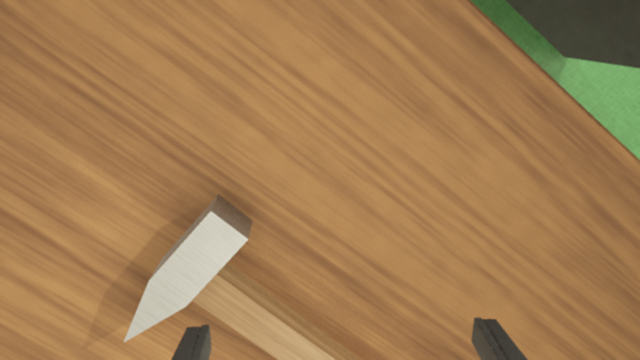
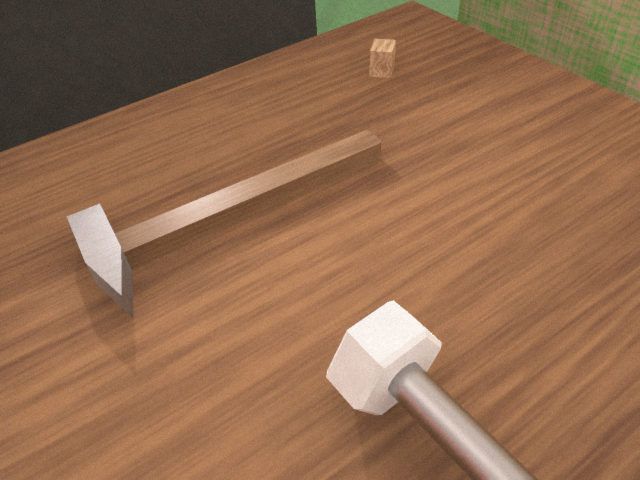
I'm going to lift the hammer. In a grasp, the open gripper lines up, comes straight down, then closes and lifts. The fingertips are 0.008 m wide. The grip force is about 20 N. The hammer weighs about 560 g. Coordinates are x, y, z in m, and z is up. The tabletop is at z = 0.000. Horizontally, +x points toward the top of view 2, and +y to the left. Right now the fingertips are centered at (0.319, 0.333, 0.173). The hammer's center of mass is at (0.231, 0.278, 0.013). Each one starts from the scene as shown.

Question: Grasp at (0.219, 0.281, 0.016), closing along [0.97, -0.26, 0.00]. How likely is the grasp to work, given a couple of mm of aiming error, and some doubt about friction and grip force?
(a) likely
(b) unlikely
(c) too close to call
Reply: c

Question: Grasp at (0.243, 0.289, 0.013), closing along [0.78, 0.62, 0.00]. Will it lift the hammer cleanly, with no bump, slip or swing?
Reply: Yes.

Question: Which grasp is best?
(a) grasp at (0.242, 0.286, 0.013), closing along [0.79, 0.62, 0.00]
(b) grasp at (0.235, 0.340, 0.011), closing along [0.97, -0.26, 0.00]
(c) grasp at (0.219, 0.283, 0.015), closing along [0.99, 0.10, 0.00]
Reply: (a)

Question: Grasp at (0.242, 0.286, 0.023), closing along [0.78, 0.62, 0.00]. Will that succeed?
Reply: No.

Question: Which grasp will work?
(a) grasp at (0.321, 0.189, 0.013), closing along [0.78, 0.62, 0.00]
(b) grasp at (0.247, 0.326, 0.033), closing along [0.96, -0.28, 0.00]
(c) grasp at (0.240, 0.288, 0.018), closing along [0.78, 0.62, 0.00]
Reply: (c)
